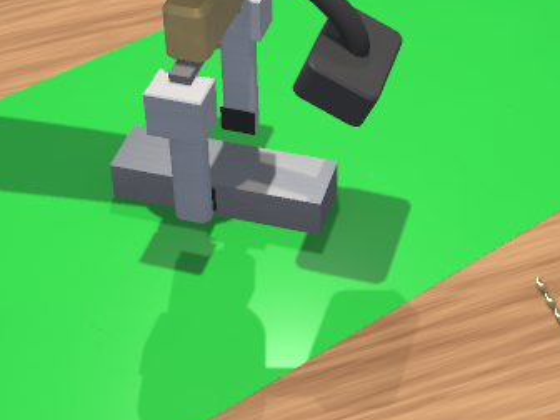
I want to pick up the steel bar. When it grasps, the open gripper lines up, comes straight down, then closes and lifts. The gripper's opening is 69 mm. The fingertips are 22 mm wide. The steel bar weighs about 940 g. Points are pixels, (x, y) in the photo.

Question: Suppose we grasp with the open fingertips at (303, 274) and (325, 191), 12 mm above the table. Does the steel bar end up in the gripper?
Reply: No.
